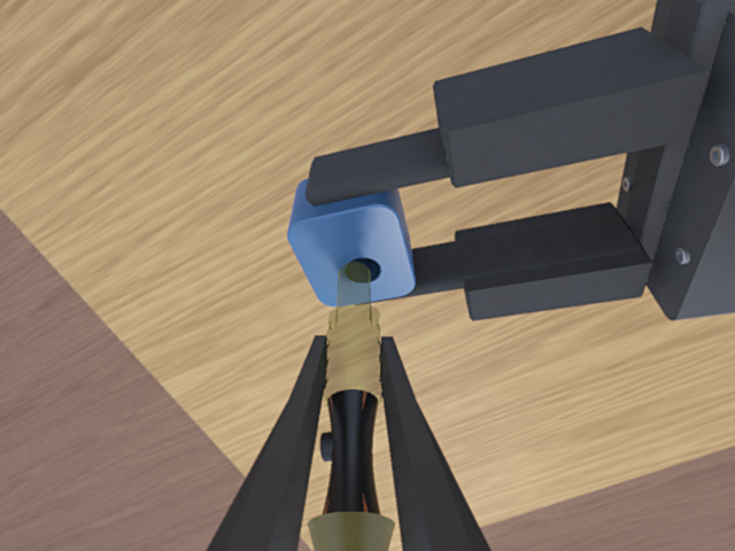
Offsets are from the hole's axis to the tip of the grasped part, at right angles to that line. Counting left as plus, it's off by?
3.0 mm
